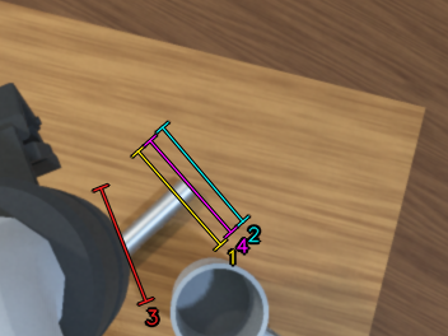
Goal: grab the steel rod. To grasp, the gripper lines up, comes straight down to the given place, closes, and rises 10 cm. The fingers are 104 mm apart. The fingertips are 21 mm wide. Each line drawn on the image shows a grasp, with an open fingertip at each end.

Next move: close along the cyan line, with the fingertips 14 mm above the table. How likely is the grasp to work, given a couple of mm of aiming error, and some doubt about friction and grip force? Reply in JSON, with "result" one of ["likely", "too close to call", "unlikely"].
{"result": "unlikely"}
